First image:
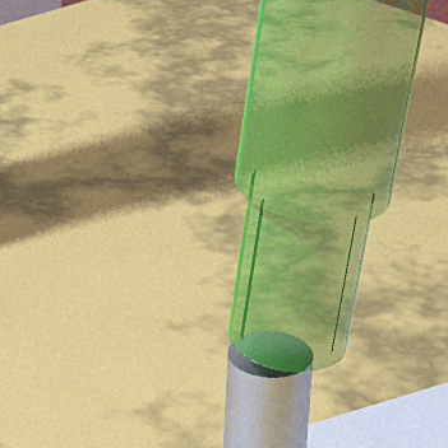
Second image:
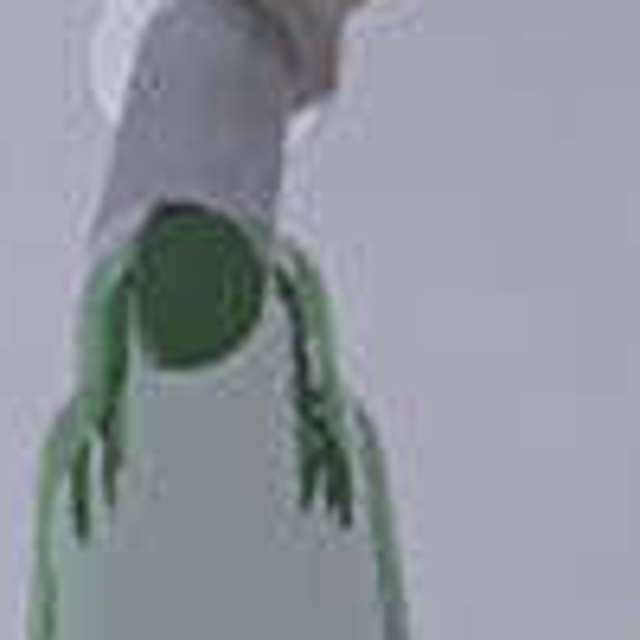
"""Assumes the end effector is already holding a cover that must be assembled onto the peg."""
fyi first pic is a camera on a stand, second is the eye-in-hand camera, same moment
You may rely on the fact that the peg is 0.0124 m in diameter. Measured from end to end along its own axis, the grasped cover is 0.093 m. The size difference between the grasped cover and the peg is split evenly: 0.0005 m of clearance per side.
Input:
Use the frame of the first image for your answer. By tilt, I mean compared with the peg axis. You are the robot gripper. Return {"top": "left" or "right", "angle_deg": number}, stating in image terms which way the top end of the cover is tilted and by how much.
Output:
{"top": "right", "angle_deg": 5}
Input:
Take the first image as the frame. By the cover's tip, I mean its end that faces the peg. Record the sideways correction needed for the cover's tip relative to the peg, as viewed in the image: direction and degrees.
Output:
Right, 5°
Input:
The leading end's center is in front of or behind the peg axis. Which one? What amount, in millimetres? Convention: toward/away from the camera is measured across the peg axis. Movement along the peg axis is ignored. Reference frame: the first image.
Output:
in front, 1.3 mm
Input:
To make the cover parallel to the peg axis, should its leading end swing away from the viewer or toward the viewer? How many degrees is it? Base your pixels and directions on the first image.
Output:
0°
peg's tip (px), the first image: (270, 353)
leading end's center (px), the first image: (287, 339)
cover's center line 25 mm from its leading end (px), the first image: (313, 183)
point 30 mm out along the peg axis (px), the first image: (282, 166)
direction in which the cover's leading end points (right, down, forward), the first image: [-0.15, 0.92, 0.37]
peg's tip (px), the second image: (174, 287)
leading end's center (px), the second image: (204, 328)
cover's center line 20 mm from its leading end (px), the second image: (210, 463)
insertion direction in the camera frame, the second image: [0.09, -0.51, 0.85]
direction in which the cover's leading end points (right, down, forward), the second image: [0.00, -0.51, 0.86]
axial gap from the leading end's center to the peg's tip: 3.4 mm
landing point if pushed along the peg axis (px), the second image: (207, 307)
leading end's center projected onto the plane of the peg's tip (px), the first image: (285, 359)
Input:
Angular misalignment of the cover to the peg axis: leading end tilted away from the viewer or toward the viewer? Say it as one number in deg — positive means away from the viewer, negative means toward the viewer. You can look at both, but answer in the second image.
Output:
1
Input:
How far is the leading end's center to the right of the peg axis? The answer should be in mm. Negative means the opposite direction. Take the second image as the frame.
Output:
2.4
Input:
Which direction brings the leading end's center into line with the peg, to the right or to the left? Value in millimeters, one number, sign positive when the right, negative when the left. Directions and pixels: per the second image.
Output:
-2.4
